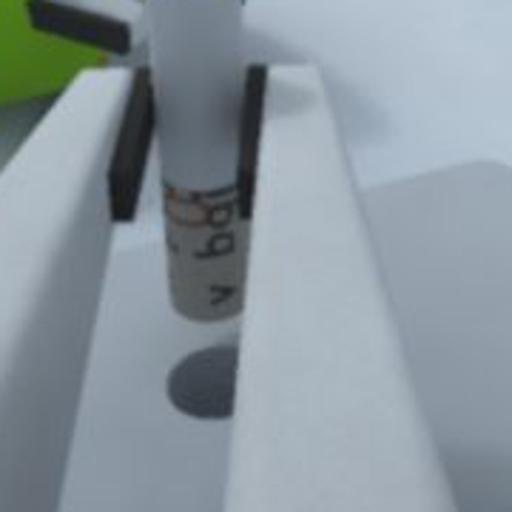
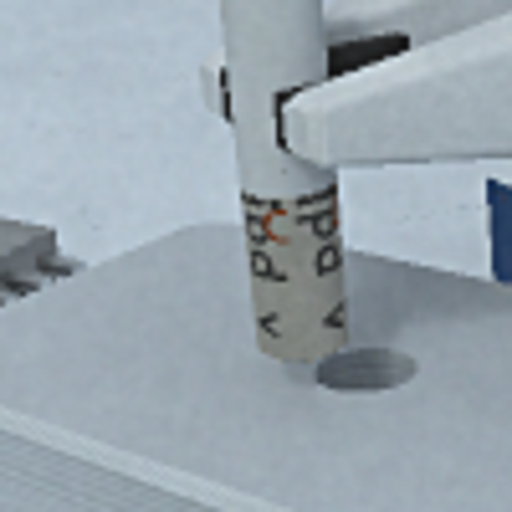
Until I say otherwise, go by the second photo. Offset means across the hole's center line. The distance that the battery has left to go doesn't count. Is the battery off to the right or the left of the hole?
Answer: It's off to the left.

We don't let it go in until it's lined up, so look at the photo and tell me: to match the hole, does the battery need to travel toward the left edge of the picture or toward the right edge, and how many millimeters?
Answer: Toward the right edge, 6.8 mm

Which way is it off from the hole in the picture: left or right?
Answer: Left

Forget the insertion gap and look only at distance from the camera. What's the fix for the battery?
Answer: Move it away from the camera.

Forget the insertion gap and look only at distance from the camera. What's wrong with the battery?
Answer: Too close to the camera.

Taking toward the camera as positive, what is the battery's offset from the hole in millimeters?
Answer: 4.5 mm
